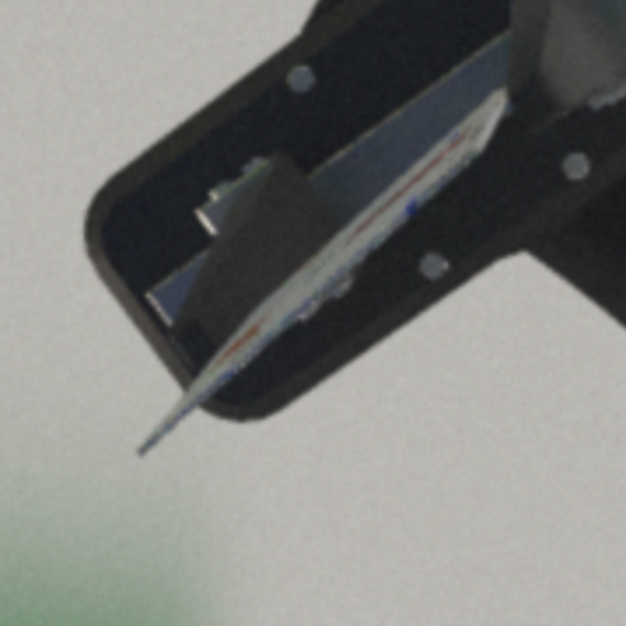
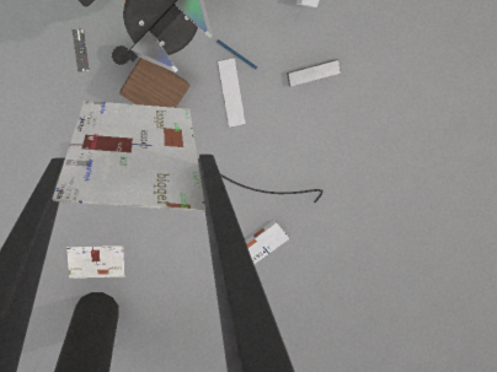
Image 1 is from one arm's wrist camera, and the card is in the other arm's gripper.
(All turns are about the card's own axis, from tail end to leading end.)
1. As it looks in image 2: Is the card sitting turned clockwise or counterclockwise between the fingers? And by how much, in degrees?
clockwise, 7 degrees
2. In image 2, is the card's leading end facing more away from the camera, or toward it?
away
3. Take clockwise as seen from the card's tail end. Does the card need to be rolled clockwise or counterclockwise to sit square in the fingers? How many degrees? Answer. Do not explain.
counterclockwise, 7 degrees
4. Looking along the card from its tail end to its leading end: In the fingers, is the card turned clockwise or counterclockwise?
clockwise
